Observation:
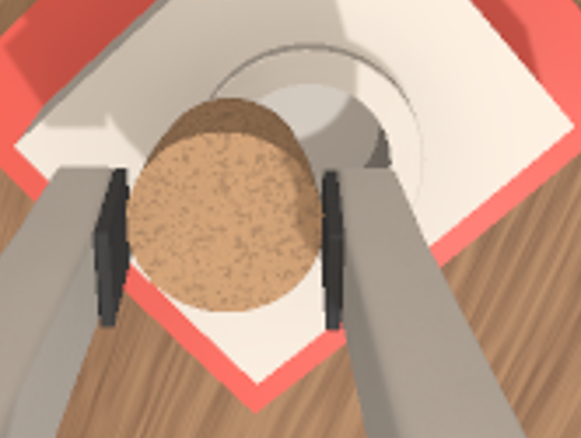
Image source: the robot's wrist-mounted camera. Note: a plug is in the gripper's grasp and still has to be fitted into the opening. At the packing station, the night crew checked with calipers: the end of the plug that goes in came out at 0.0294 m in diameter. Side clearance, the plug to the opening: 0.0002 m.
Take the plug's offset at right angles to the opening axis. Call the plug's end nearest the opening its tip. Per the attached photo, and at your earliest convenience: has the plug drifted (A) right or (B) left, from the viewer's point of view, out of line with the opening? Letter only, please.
B

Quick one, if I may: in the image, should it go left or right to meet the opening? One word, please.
right

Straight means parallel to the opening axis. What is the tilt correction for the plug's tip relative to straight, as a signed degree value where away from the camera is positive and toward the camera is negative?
+3°

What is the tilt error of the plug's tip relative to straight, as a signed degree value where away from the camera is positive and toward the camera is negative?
-3°
